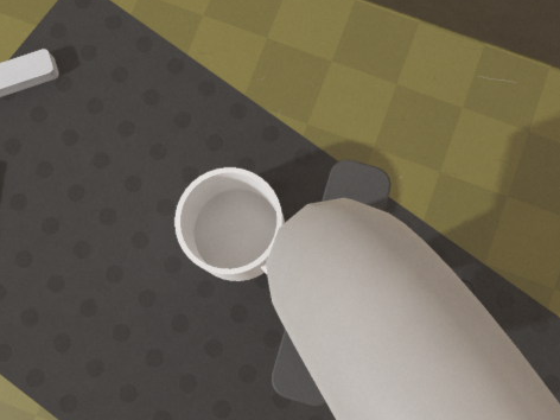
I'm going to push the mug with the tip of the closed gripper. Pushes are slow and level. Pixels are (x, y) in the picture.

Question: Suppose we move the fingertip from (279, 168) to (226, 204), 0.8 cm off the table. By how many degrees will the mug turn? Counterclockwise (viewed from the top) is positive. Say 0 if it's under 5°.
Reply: 37

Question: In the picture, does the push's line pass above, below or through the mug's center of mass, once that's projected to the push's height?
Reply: Above it

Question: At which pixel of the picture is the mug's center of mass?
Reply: (239, 233)
